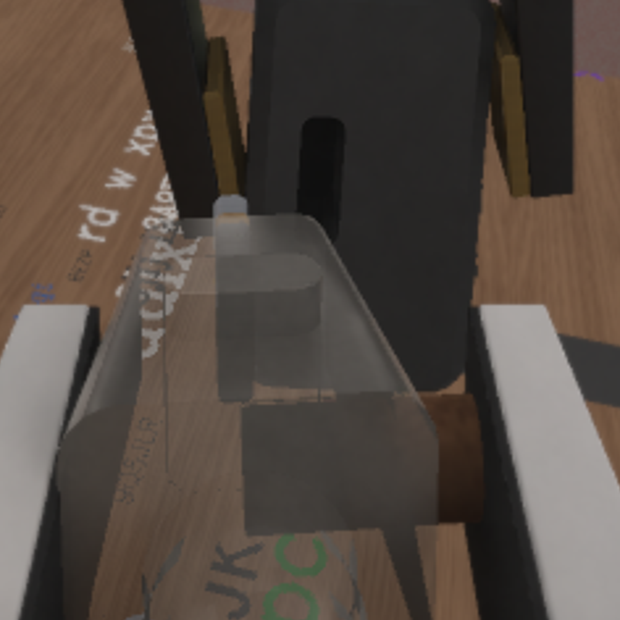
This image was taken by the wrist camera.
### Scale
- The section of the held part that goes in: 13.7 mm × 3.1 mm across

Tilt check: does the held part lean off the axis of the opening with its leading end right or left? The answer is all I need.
left
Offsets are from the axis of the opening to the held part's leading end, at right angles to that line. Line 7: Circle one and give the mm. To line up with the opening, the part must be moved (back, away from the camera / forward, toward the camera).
Back, away from the camera, 5 mm
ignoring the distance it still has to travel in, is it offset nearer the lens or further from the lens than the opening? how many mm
nearer the lens, 5 mm
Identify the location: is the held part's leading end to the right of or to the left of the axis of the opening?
left
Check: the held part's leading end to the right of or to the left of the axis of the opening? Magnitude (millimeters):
10 mm left
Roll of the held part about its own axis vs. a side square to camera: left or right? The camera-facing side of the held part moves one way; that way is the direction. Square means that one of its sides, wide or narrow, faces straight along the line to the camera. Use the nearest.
right
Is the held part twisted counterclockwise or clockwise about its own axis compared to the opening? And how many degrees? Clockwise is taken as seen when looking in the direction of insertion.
3 degrees counterclockwise
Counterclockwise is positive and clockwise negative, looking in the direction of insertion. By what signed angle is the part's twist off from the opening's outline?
+3°
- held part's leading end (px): (230, 241)
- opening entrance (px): (320, 182)
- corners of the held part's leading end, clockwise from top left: (218, 195), (240, 194), (241, 286), (219, 287)
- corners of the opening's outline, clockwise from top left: (302, 116), (346, 118), (337, 246), (293, 245)
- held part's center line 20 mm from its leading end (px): (238, 380)
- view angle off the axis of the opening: 29 degrees
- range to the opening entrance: 14.3 cm
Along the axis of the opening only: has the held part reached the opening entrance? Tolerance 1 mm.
no
